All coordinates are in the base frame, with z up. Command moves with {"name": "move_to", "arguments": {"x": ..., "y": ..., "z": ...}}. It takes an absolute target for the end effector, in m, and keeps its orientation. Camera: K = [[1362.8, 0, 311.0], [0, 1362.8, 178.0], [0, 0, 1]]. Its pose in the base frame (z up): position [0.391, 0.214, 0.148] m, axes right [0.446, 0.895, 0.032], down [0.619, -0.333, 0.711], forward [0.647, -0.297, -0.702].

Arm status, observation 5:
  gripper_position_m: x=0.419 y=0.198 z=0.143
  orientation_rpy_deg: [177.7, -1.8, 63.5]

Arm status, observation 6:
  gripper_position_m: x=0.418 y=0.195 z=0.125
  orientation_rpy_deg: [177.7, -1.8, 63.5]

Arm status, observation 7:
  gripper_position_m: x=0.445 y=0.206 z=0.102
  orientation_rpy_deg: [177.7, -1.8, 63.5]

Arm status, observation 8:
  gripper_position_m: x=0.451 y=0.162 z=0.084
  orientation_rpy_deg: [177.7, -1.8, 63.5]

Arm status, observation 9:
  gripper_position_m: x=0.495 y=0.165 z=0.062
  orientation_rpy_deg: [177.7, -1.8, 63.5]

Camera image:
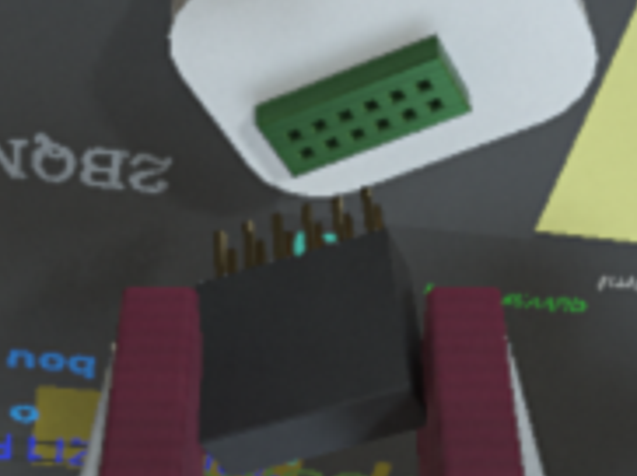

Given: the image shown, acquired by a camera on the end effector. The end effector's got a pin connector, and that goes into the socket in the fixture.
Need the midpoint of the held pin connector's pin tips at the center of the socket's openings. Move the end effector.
{"name": "move_to", "arguments": {"x": 0.501, "y": 0.172, "z": 0.043}}

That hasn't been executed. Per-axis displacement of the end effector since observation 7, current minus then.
x=0.050 y=-0.041 z=-0.040
